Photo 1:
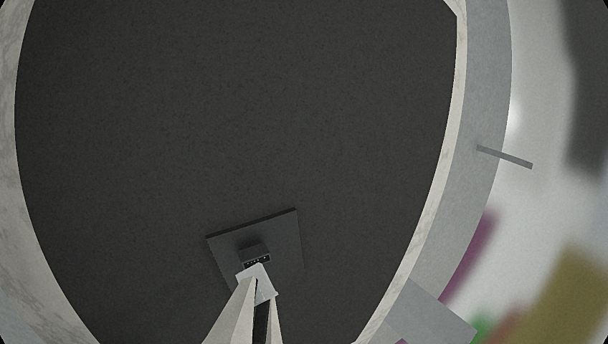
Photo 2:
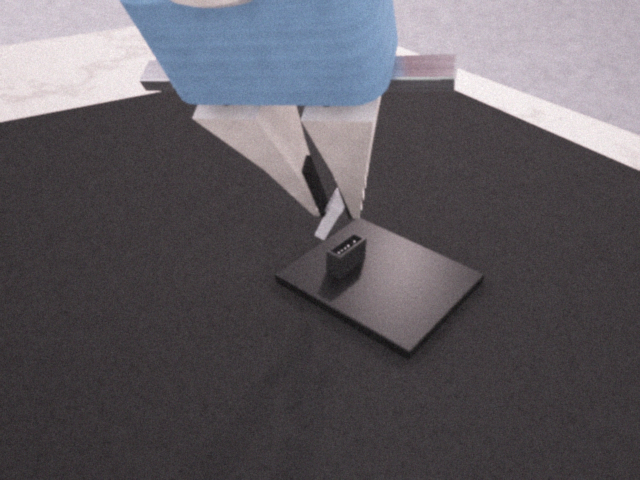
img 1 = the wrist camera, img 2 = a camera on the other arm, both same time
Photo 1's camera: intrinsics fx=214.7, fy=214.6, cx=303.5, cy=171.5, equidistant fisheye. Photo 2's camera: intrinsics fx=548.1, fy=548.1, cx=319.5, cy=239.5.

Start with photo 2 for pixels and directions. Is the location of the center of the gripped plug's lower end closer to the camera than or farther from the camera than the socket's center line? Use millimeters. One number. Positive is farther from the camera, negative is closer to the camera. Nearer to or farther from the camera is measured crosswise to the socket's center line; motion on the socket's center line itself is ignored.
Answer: -1

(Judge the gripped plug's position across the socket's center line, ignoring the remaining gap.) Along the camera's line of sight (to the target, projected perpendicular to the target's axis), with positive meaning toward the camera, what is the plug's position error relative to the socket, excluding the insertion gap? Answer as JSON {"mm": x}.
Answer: {"mm": 1}

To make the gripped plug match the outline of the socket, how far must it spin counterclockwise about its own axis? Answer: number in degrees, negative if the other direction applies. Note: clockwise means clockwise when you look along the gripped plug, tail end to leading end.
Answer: -23

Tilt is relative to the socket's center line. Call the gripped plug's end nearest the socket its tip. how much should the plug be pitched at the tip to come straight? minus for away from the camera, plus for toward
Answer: +15°

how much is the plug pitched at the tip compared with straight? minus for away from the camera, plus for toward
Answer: -15°
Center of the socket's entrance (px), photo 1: (257, 262)
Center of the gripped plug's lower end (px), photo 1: (248, 269)
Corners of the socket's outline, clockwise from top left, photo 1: (243, 263), (268, 254), (270, 260), (245, 269)
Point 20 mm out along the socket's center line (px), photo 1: (266, 282)
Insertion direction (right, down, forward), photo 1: [-0.46, -0.31, 0.83]
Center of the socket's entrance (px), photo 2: (346, 244)
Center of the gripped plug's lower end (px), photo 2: (325, 225)
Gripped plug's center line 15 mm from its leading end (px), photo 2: (336, 205)
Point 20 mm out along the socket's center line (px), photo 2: (348, 210)
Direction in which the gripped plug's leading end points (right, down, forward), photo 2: [-0.35, 0.59, 0.73]
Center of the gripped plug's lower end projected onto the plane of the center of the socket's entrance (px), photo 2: (324, 245)
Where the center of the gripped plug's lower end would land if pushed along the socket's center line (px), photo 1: (243, 257)

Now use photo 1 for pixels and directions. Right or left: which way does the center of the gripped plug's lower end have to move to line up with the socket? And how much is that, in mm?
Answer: Right, 7 mm

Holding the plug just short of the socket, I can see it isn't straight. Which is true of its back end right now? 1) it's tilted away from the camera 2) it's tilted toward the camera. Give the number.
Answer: 1

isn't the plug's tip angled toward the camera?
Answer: yes
